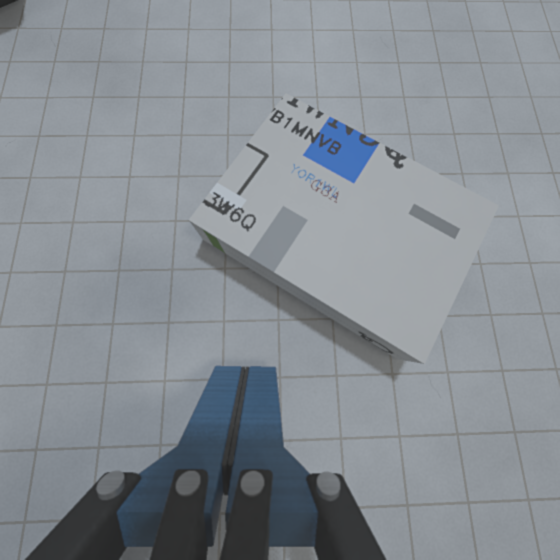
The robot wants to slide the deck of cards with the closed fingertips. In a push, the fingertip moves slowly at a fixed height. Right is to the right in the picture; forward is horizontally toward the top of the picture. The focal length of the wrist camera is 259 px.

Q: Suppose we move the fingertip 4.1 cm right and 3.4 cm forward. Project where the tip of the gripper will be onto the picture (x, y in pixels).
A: [353, 285]

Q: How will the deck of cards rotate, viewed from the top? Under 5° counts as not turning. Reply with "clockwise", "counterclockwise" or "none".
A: counterclockwise
